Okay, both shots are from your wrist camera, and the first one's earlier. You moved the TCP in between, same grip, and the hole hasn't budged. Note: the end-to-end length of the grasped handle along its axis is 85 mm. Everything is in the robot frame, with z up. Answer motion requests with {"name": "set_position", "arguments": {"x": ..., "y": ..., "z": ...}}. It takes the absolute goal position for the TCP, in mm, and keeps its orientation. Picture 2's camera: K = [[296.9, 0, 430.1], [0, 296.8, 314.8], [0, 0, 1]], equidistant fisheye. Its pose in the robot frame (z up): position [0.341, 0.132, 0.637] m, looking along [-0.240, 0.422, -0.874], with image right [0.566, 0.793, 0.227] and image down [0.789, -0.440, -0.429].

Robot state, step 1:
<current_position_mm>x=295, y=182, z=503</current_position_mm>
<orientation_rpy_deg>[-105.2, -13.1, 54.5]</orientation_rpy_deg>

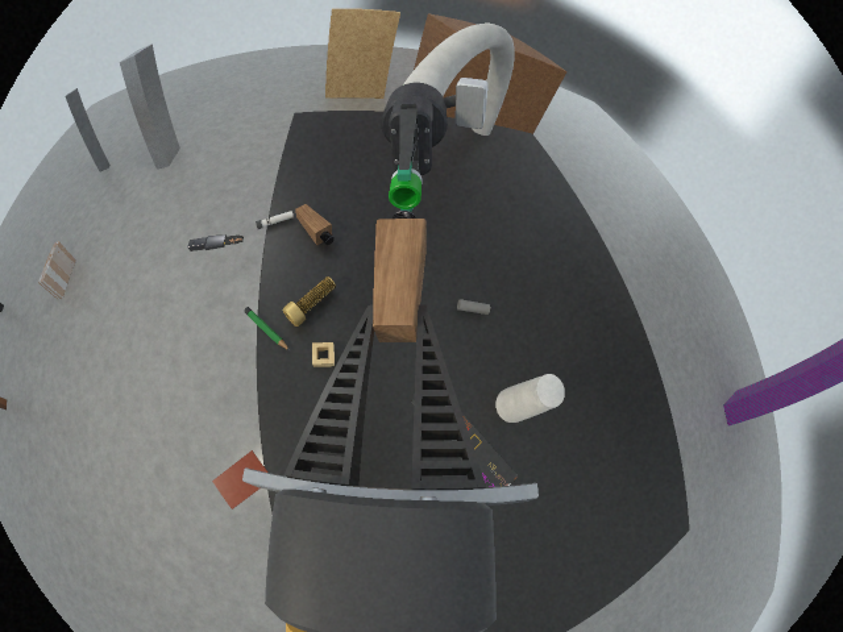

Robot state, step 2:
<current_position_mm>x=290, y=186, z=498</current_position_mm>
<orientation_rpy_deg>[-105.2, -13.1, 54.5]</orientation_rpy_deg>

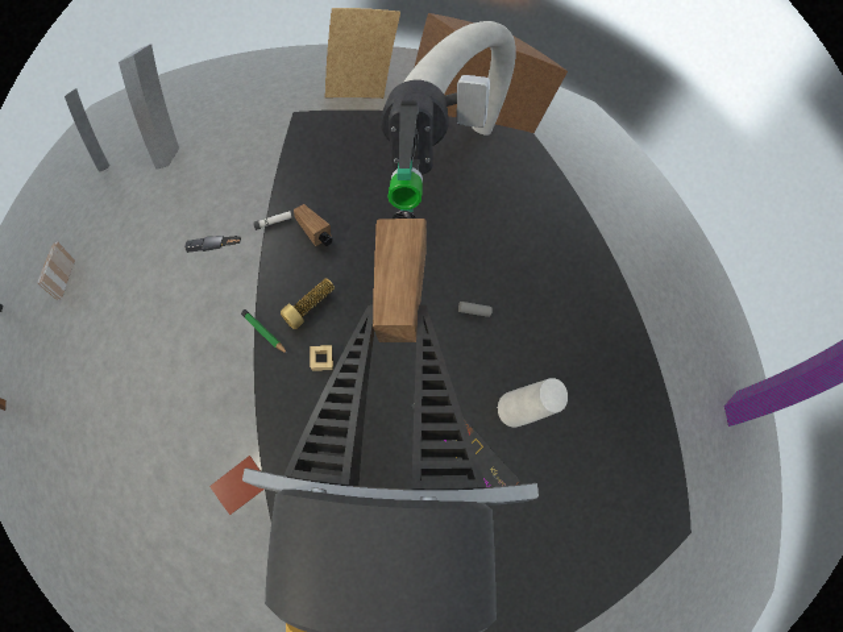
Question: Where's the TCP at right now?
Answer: x=290, y=186, z=498
